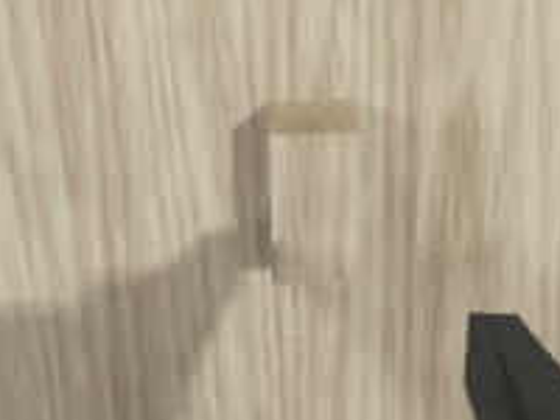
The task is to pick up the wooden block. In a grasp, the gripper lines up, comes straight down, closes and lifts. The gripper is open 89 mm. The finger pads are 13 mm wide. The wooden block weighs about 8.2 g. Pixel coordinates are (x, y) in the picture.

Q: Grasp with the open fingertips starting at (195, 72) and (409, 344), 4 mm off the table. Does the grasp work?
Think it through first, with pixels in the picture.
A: Way in: clear.
The fingers overlap it by 14 mm from their tips.
Width at the pads: 35 mm
Once gripped, the pads press on it about 10° from head-on.
Weight: about 8.2 g
Center of mass: (313, 190), 6 mm horizontally from the middle of where it's gripped
The pads can hold that.
Answer: Yes
